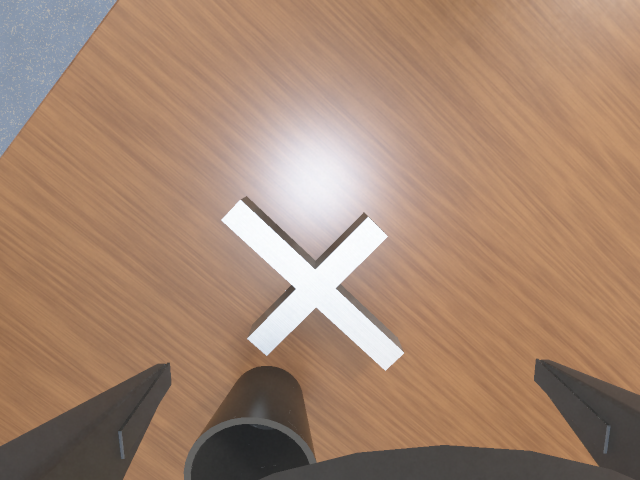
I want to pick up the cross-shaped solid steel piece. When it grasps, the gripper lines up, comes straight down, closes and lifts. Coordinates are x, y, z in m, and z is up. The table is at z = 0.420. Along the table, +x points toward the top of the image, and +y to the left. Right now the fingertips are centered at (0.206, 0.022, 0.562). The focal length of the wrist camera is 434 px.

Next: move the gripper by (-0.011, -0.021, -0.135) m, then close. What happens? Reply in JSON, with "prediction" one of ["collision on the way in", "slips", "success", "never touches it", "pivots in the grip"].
{"prediction": "success"}

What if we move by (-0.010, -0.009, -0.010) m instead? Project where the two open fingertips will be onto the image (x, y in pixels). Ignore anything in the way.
(209, 386) and (542, 382)

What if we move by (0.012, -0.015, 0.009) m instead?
(212, 347) and (609, 343)

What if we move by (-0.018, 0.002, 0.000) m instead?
(167, 427) and (521, 423)

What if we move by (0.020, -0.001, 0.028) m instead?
(127, 353) and (609, 348)

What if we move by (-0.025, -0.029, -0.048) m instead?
(282, 372) and (541, 369)

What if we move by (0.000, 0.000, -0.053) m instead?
(212, 310) and (472, 307)
